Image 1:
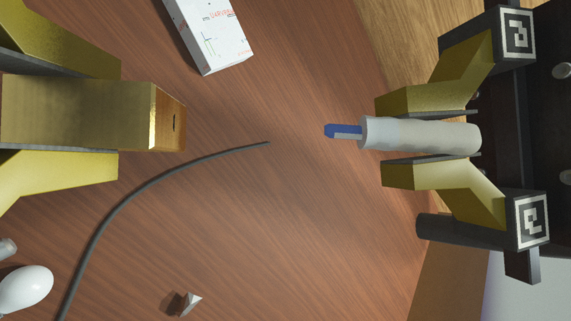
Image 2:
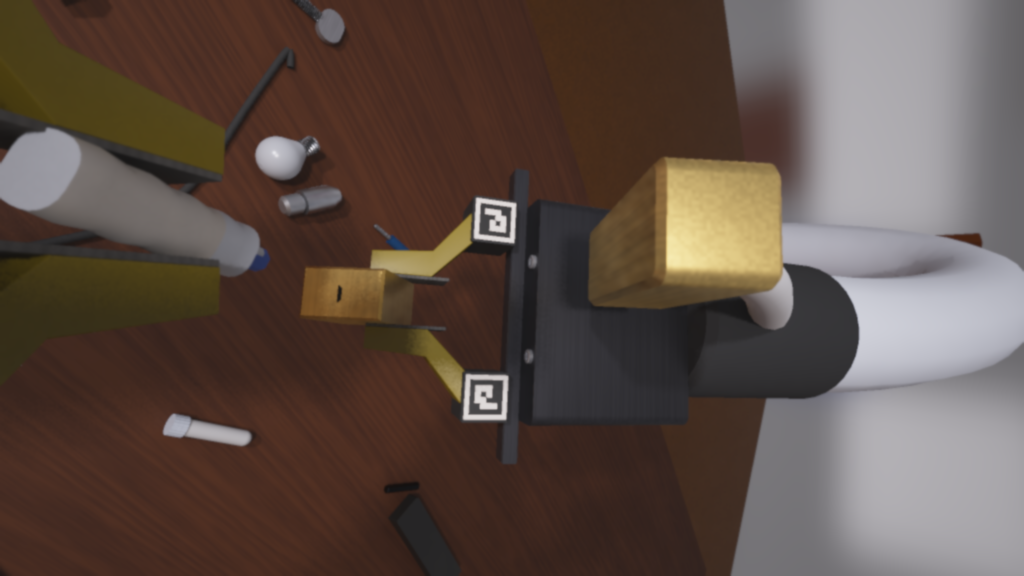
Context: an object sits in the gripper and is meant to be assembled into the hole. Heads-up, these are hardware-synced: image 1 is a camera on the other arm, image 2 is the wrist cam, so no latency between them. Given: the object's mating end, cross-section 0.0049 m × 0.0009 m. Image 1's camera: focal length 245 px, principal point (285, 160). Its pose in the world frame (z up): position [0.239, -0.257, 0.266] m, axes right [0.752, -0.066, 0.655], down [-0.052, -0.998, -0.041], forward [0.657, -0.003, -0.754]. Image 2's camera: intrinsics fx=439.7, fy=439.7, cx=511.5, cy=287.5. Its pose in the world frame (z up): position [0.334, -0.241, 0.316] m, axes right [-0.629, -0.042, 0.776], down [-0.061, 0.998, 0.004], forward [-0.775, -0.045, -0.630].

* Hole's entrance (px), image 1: (173, 122)
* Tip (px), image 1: (324, 129)
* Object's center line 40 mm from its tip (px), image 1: (455, 138)
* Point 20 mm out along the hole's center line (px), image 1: (241, 125)
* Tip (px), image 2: (266, 263)
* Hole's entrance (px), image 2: (339, 293)
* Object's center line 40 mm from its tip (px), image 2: (78, 185)
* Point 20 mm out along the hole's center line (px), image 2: (306, 284)
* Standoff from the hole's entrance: 44.6 mm
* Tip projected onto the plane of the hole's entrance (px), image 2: (353, 291)
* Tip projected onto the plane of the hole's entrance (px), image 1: (168, 123)
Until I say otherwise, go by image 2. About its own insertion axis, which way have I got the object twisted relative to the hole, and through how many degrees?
Clockwise, through 20 degrees.
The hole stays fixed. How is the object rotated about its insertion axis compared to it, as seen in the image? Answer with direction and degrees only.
clockwise 20 degrees
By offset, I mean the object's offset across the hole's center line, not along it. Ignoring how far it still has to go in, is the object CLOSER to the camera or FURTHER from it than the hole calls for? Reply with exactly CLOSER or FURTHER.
CLOSER
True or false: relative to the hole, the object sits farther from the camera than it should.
False
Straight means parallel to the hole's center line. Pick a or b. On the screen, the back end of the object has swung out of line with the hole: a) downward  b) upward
b
